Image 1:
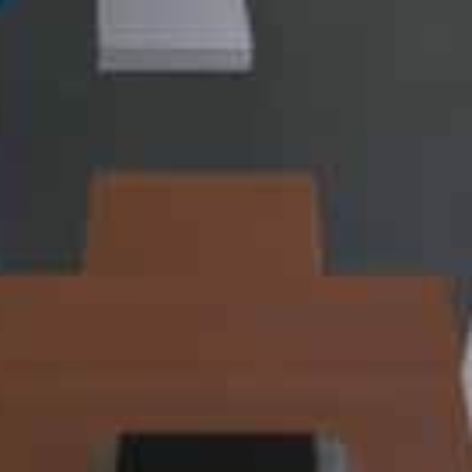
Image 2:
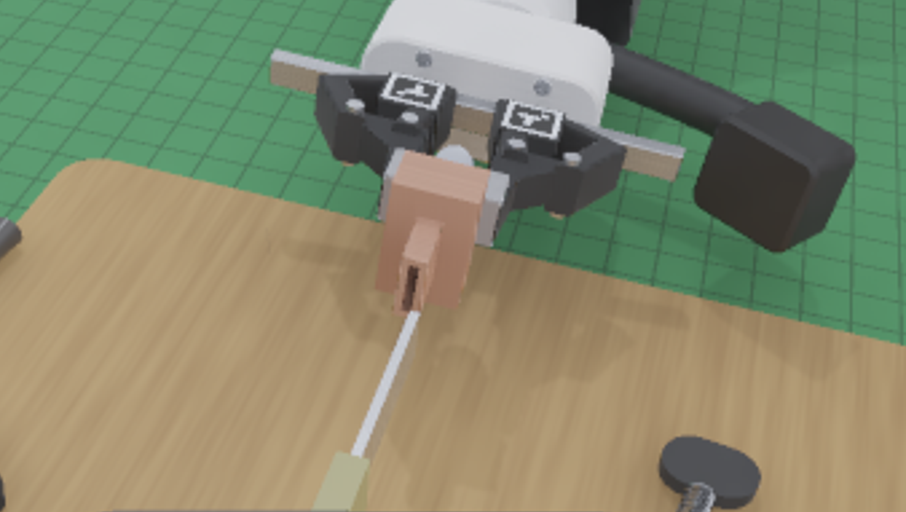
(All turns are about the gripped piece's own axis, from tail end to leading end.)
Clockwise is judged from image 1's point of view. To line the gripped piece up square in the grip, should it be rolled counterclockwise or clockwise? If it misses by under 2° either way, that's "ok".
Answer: ok
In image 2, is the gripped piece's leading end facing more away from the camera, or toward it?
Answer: Toward
